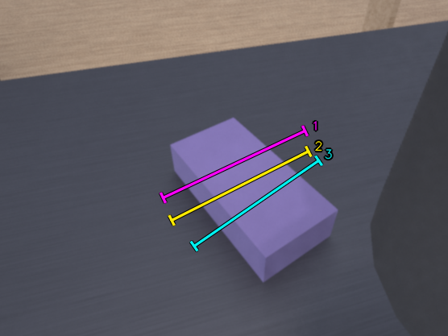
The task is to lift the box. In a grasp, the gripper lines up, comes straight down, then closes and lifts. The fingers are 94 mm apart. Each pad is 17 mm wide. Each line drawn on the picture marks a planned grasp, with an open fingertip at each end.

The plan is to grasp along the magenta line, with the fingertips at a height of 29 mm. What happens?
The fingers miss it, and close on air.
